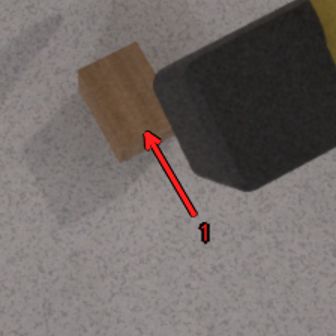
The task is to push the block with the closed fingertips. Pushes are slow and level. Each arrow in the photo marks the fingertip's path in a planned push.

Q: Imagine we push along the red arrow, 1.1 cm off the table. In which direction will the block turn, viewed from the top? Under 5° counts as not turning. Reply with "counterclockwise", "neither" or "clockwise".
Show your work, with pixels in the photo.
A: The push goes from (193, 214) to (147, 134).
In the photo, it goes mostly up.
The center of mass is at (127, 103).
The push's line passes through the center of mass.
Pushing up, through the center of mass, slides it with almost no turn.
Answer: neither
